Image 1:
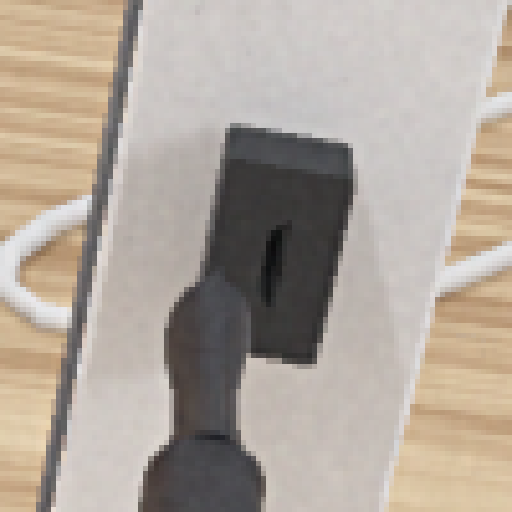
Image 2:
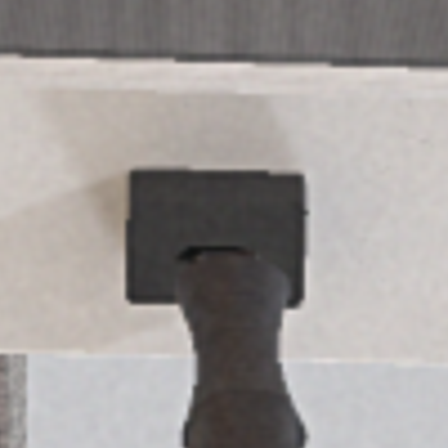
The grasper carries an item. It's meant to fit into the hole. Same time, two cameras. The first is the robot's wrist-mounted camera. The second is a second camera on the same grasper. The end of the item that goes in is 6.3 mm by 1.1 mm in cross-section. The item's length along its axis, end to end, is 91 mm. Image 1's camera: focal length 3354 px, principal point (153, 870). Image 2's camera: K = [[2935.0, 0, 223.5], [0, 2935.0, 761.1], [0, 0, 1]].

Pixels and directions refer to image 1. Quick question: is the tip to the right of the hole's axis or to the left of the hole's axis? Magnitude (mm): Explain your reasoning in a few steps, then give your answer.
Tip at (207, 307), hole at (272, 264)
Gap along the axis ≈ 10.7 mm
Pushed straight in, it lands at (208, 242)
Its miss has a component of 63.8 px to the left
Scale that way ≈ 14.53 px/mm
Offset = 63.8 / 14.53 = 4.4 mm
Final answer: 4.4 mm left

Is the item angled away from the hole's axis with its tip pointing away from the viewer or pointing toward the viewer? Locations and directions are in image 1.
away

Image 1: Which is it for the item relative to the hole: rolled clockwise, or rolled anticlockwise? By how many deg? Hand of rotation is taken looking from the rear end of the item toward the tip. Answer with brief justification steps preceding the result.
Across its tip, its midline runs from (199, 305) to (215, 308)
Matched to the hole, that would run from (200, 305) to (215, 308)
So it's rolled about 1° anticlockwise
Final answer: 1 degree anticlockwise

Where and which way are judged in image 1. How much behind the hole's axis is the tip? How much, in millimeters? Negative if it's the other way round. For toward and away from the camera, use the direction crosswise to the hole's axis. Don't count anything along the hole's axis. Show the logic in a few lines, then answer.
Image 1: tip at (207, 307), hole at (272, 264)
Image 2: tip at (229, 259), hole at (215, 254)
Let g be the gap along the axis, d the offset away from image 1's camera, and s the offset to the right in image 1
s ≈ -4.4 mm
In image 1 it looks 2.6 mm out along the axis: 0.4 g + 0.92 d + 0.02 s = 2.6
In image 2 it looks 1.0 mm across the axis (right is positive): -0.99 d + 0.15 s = 1.0
Solving: g = 10.6 mm, d = -1.7 mm
Final answer: -1.7

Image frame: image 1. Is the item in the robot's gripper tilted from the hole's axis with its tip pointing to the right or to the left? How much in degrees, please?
0 degrees

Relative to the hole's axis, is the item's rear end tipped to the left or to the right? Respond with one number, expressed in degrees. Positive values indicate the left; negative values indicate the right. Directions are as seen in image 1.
0
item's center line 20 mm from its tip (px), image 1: (204, 435)
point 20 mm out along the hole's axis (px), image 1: (275, 391)
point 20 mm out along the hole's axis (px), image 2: (217, 370)
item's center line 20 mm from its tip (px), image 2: (239, 379)
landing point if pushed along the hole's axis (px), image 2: (227, 200)

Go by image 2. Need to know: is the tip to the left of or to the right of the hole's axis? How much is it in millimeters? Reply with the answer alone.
1.0 mm right

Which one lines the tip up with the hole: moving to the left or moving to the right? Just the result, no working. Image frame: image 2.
left
